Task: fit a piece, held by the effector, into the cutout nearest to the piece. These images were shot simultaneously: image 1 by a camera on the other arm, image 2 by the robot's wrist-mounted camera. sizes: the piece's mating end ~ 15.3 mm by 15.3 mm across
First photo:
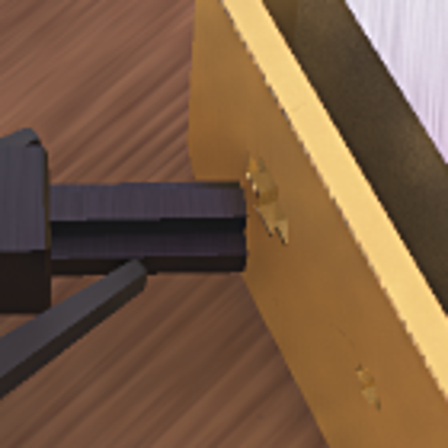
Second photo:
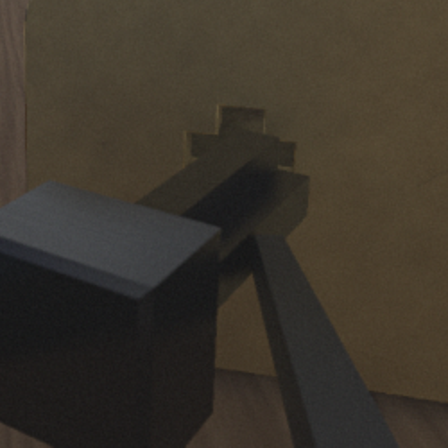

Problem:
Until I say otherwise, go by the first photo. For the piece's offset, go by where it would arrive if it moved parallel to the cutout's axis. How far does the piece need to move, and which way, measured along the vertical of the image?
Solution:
3 mm toward the top

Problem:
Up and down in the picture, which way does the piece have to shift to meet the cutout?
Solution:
Up

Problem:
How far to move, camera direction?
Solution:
1 mm away from the camera.

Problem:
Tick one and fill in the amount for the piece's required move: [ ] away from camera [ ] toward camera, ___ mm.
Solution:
Away from camera, 1 mm

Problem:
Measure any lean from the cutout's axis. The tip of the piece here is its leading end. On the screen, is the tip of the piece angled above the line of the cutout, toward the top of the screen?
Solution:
No

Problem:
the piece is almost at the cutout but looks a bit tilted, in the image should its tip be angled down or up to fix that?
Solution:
its tip should be angled up.

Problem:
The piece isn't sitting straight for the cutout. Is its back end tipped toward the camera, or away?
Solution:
Away

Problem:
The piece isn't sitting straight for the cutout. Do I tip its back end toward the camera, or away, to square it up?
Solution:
Toward

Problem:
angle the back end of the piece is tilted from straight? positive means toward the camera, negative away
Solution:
-8°
